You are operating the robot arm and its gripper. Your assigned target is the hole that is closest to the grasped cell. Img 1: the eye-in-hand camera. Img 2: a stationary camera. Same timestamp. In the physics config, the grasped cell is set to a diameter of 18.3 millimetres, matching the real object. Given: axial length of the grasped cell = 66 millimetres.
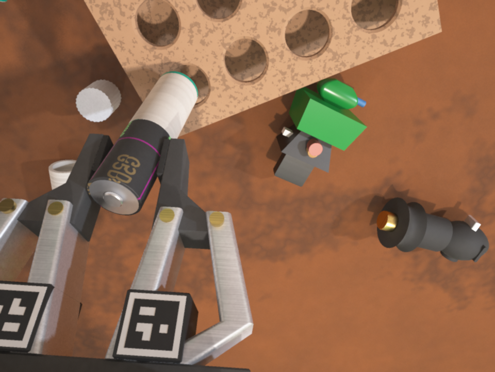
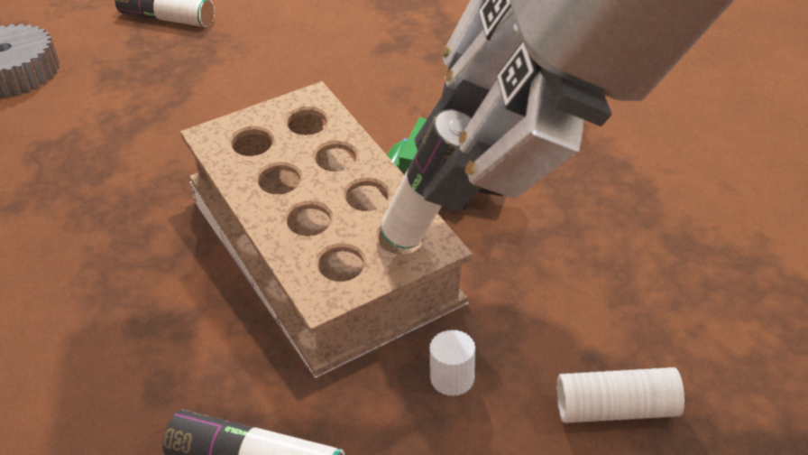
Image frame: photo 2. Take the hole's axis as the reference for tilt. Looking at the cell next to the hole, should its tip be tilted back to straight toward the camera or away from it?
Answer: Its tip should be tilted back toward the camera.
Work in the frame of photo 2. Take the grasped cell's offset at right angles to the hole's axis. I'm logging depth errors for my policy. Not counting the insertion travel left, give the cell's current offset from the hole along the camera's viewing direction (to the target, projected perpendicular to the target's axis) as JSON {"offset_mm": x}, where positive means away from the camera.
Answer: {"offset_mm": -3.1}
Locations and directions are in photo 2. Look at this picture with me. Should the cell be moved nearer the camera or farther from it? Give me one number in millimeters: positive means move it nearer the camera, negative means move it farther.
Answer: -3.1 mm
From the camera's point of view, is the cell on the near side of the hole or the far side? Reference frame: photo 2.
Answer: The near side.
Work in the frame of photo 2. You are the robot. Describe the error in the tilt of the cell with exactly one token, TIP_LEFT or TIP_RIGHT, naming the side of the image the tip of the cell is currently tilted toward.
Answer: TIP_LEFT
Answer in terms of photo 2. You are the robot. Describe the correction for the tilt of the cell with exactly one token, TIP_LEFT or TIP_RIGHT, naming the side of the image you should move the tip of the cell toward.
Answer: TIP_RIGHT
